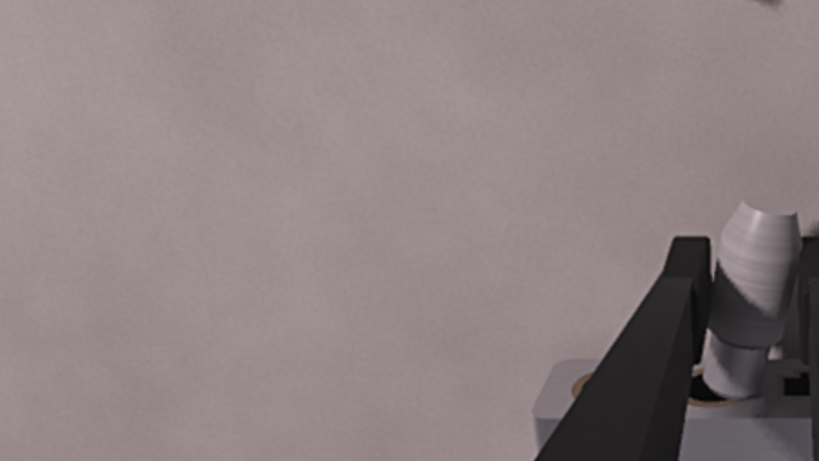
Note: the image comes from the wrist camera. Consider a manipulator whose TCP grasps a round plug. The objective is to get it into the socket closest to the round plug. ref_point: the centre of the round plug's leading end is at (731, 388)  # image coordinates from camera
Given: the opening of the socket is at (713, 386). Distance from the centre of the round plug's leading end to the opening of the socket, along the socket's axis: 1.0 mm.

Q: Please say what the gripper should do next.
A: Swing the round plug's back end 12° left, pivoting on its leading end. Shift the round plug 4 mm left and 3 mm farther from the camera. Then slide it straight in.
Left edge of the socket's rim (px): (682, 388)
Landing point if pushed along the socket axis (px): (731, 392)
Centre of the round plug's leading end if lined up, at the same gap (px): (713, 382)
